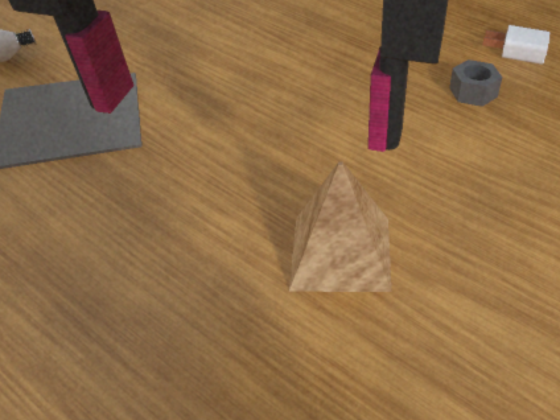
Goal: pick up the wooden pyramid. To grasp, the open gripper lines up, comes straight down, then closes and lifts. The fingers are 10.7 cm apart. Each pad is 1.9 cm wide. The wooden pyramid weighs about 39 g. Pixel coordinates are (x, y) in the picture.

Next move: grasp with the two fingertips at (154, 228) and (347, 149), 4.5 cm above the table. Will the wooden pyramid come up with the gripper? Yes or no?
No
